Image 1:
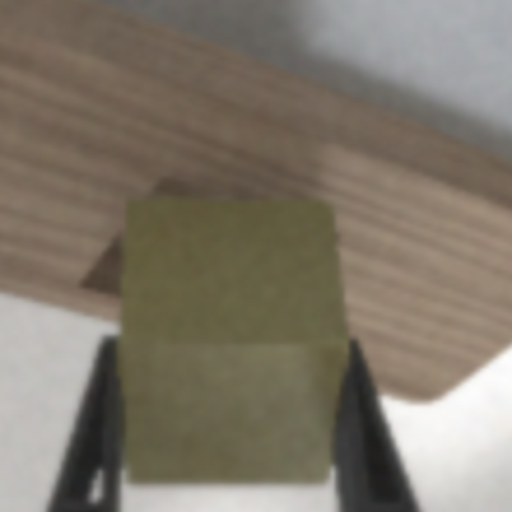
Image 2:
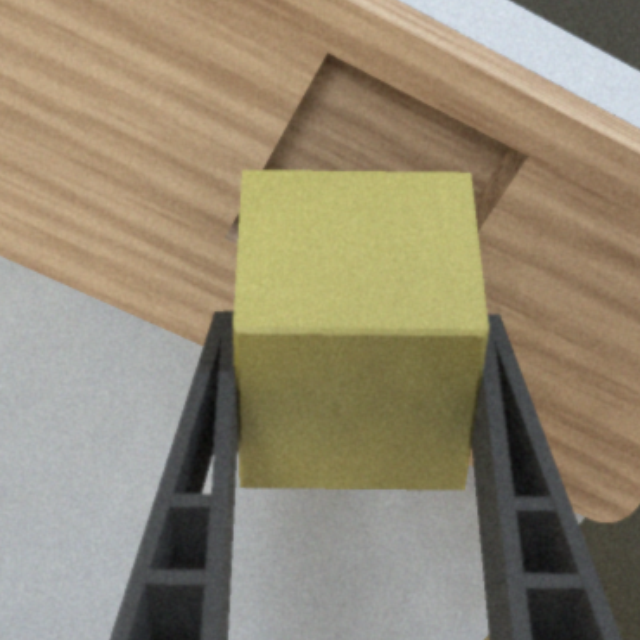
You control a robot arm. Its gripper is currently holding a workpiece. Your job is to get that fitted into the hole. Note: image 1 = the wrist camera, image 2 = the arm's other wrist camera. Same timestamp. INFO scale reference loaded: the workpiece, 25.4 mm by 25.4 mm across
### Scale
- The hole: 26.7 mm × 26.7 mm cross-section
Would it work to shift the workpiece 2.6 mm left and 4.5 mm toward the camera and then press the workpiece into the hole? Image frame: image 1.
Not yet. That move goes the wrong way. Tilt the workpiece's back end 13° away from the camera, pivoting on its leading end. Roll it 27° clockwise, as seen from its back end. Move the workpiece 2.6 mm left and 4.5 mm away from the camera. Then guide it straight in.
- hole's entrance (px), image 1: (206, 260)
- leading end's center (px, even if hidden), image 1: (226, 274)
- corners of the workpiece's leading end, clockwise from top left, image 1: (131, 199), (327, 202), (312, 342), (134, 340)
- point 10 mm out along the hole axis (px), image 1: (208, 321)
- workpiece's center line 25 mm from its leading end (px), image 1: (230, 415)
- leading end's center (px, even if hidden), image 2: (352, 254)
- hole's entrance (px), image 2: (373, 198)
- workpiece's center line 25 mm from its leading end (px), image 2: (356, 411)
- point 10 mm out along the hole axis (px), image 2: (374, 237)
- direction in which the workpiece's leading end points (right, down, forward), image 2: [0.00, -0.74, 0.67]
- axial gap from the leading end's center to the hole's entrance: 5.5 mm
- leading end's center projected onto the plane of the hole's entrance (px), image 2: (352, 232)
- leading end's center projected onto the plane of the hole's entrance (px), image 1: (225, 240)
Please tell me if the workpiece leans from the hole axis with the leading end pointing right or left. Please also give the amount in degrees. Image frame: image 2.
0°
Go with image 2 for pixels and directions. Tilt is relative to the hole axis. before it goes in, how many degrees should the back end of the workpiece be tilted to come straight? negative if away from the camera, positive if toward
+13°
